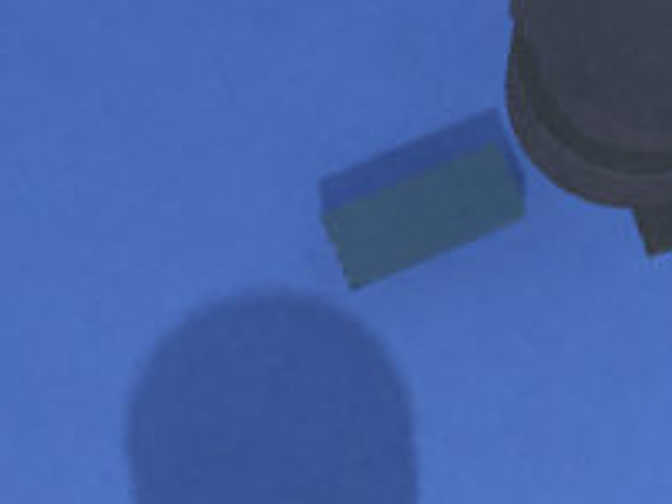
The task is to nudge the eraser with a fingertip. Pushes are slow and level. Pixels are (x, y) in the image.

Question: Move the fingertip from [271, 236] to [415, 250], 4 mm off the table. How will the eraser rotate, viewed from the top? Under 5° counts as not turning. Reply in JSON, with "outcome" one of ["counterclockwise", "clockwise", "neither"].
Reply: {"outcome": "counterclockwise"}

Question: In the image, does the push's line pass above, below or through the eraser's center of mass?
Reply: Below it

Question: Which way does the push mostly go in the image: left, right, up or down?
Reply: right
